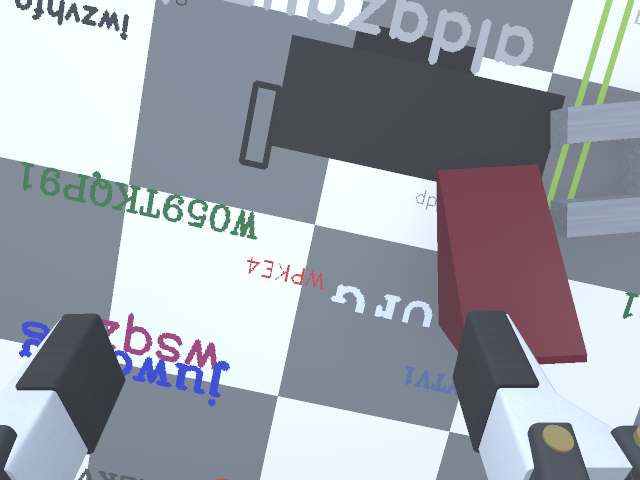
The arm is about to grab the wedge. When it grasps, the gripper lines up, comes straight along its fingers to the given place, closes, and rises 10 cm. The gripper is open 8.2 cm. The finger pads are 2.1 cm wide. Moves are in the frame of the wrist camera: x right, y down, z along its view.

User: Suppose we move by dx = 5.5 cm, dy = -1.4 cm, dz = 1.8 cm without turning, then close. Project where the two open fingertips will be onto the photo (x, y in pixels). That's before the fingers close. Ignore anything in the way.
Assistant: (341, 283) and (637, 280)

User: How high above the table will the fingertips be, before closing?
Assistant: 1.5 cm

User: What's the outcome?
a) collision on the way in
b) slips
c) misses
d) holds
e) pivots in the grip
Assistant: d

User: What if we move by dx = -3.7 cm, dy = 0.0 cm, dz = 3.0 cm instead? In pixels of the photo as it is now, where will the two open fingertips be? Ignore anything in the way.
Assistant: (40, 324) and (307, 322)

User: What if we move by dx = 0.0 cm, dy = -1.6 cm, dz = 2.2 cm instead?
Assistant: (149, 275) and (435, 273)

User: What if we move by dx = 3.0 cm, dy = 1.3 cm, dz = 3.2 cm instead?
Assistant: (257, 363) and (522, 362)

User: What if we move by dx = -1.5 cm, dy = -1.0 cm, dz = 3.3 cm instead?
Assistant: (113, 291) and (376, 289)

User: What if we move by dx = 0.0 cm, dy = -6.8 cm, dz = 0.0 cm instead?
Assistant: (114, 62) and (458, 57)

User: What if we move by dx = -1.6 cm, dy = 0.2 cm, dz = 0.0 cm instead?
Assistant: (47, 355) and (390, 352)

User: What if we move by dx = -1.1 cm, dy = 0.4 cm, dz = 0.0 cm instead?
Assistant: (70, 365) and (413, 363)
